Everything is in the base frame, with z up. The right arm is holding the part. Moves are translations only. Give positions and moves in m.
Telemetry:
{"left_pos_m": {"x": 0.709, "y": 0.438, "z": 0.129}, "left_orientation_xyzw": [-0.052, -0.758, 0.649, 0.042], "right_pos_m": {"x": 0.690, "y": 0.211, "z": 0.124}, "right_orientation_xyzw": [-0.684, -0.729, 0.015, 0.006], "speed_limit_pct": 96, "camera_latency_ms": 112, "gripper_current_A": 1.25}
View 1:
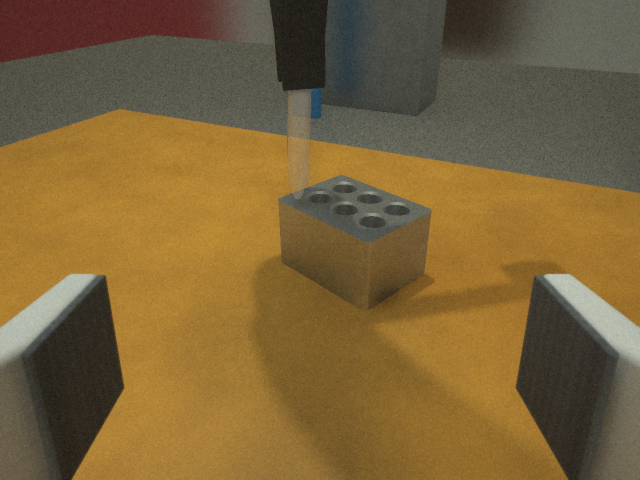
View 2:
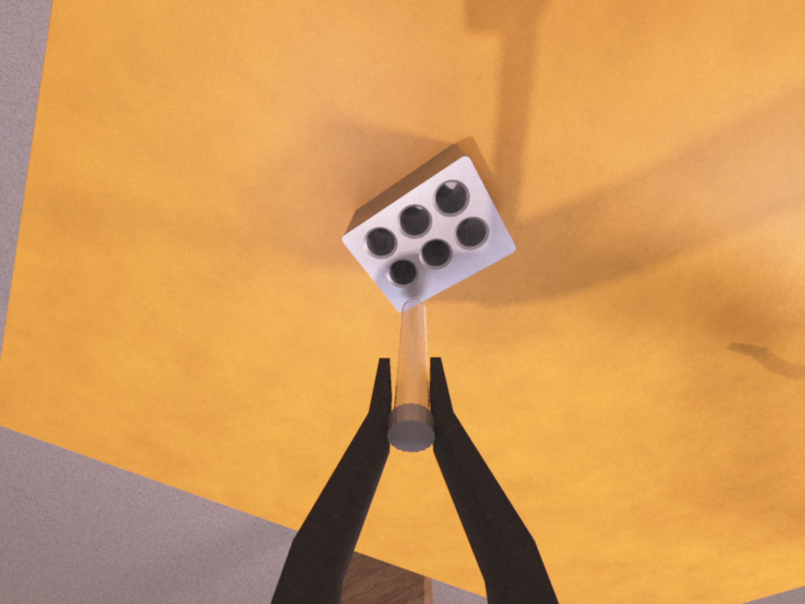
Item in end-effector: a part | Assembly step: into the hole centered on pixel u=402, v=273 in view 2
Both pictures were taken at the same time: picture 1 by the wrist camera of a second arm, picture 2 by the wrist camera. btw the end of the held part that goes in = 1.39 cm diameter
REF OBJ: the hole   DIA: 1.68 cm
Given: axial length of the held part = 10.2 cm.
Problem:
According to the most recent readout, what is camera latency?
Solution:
112 ms
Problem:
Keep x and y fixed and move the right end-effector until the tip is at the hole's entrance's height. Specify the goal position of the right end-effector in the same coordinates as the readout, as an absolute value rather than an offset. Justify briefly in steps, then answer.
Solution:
Now at {"x": 0.690, "y": 0.211, "z": 0.124}
Move by {"x": 0.000, "y": 0.000, "z": -0.004}
x: 0.690 + 0.000 = 0.690
y: 0.211 + 0.000 = 0.211
z: 0.124 - 0.004 = 0.120
Answer: {"x": 0.690, "y": 0.211, "z": 0.120}
